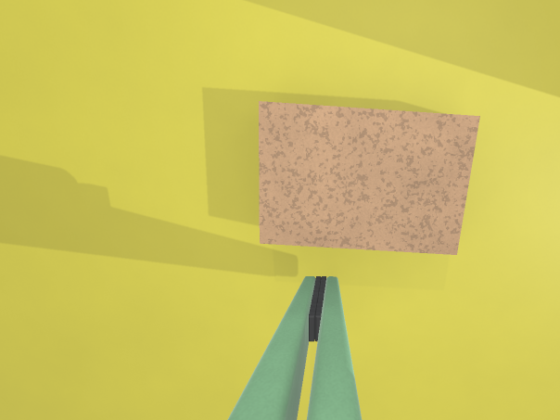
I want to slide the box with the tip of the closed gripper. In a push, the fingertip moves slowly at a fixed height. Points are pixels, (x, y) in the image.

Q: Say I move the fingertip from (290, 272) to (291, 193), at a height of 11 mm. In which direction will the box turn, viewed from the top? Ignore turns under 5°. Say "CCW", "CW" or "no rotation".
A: CW
